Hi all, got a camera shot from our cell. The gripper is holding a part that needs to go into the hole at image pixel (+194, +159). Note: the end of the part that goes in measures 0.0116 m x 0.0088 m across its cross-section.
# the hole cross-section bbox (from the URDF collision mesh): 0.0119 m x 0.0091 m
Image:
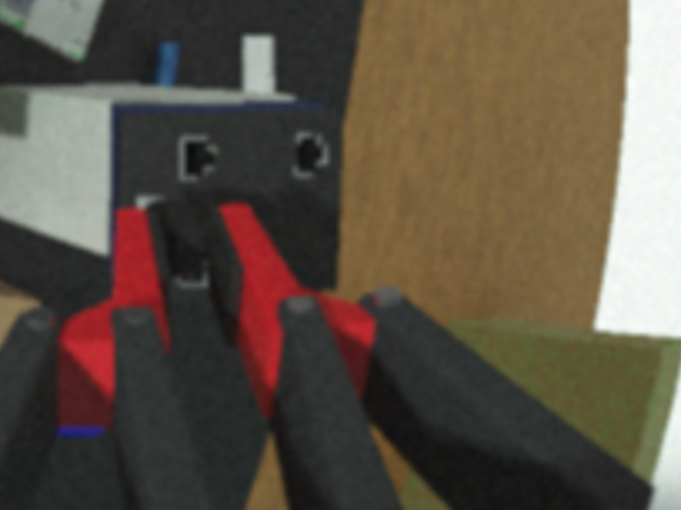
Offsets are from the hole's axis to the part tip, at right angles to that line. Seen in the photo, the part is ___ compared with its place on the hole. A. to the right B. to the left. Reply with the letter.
B
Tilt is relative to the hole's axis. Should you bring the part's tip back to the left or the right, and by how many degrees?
The right, 7°
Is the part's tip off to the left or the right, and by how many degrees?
The left, 7°
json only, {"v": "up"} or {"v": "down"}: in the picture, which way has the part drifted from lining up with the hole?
{"v": "down"}
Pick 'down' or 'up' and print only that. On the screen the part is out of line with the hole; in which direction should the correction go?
up
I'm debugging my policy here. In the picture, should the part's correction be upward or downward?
Upward
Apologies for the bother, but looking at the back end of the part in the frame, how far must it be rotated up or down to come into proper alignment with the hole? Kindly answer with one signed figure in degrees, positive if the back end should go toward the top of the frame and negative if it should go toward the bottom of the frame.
-2°
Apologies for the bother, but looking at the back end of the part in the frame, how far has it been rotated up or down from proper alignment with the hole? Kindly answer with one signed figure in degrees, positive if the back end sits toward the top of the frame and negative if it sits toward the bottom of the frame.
+2°
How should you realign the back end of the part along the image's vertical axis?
Tilt it down
